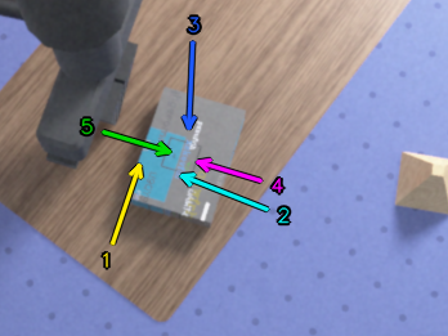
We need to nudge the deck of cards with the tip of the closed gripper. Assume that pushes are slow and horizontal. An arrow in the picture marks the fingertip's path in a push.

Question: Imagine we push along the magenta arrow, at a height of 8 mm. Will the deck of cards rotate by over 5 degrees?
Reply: No
